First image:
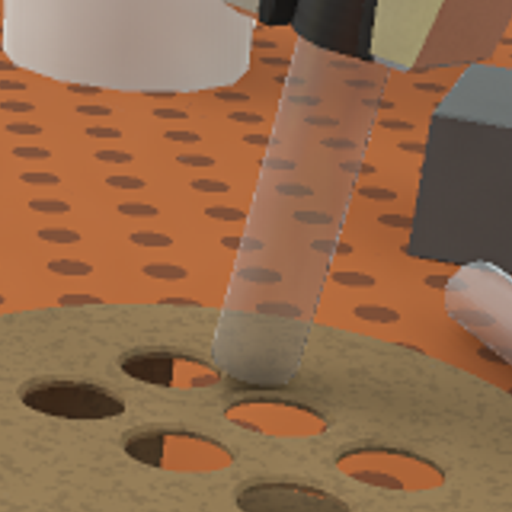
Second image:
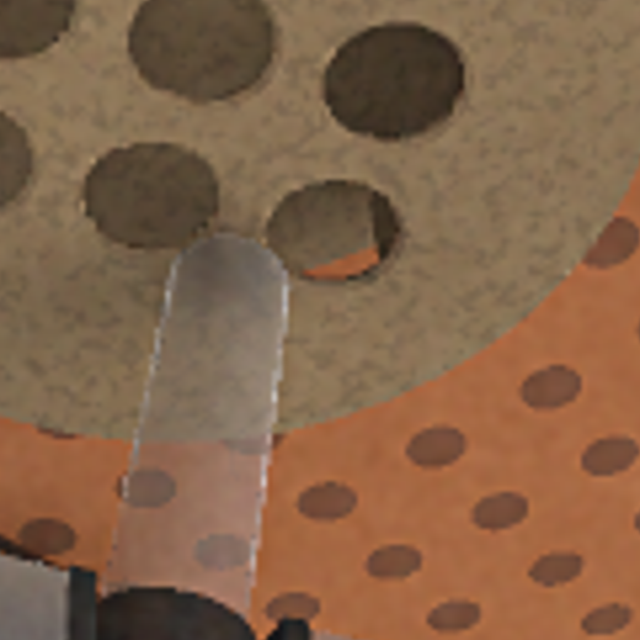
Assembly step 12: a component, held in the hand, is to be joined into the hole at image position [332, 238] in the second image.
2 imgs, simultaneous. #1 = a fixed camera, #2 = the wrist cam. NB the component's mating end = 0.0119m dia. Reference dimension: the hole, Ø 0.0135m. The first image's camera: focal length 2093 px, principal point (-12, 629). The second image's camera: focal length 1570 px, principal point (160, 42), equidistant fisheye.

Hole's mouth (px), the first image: (172, 366)
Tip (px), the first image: (252, 366)
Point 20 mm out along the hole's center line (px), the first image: (189, 222)
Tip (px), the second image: (230, 276)
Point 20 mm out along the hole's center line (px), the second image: (351, 378)
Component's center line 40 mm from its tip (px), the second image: (176, 592)
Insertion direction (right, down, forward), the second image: [0.00, -0.53, 0.85]
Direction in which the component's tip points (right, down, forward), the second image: [0.14, -0.53, 0.84]
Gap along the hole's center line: 1.8 mm
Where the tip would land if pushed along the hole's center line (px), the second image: (230, 265)
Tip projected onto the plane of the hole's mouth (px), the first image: (250, 378)
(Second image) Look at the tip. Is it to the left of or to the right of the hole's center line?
Left
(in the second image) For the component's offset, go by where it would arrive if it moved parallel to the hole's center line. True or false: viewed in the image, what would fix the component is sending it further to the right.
True
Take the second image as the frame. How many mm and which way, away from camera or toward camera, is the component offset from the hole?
2.2 mm away from the camera.
